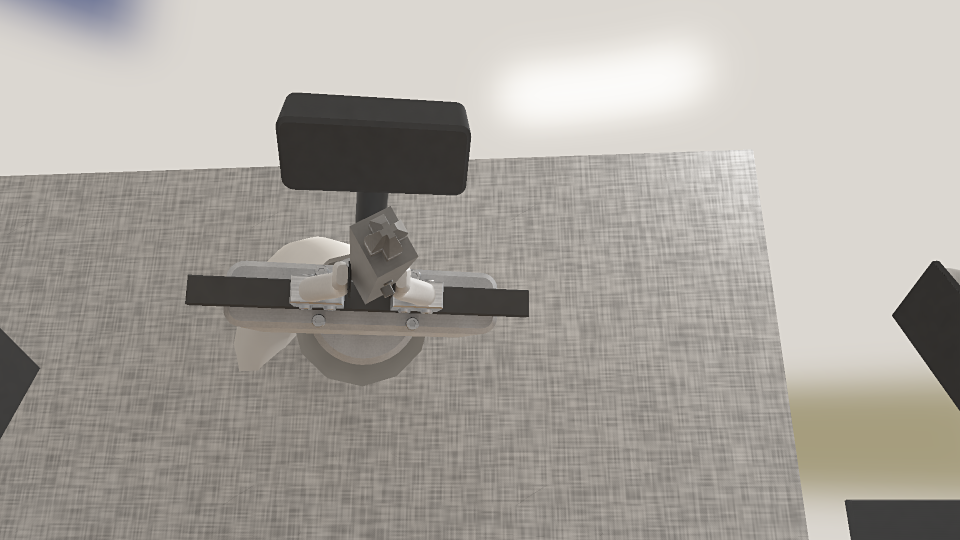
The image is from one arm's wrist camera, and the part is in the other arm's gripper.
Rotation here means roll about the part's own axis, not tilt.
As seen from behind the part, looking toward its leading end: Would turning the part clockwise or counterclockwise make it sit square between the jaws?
counterclockwise
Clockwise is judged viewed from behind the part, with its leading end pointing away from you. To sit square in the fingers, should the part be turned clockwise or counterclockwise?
counterclockwise
